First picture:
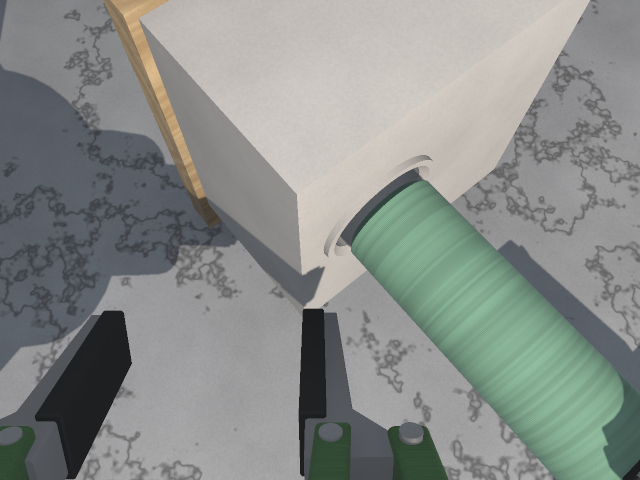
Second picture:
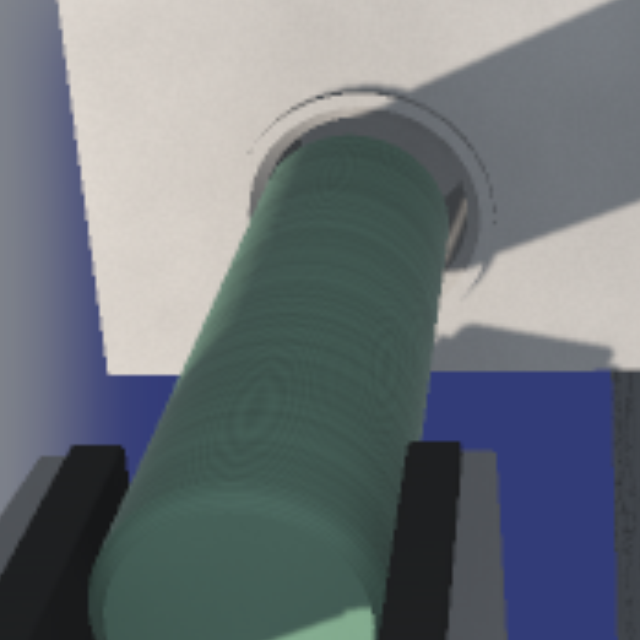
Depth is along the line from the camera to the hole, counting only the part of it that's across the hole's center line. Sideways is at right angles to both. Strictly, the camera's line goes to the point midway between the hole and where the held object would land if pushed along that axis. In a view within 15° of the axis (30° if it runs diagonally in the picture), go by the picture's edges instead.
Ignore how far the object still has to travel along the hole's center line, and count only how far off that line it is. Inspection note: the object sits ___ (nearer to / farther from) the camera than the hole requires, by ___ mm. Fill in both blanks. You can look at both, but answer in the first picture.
Nearer to, 1.2 mm
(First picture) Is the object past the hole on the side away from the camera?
No
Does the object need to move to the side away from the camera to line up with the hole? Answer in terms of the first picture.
Yes
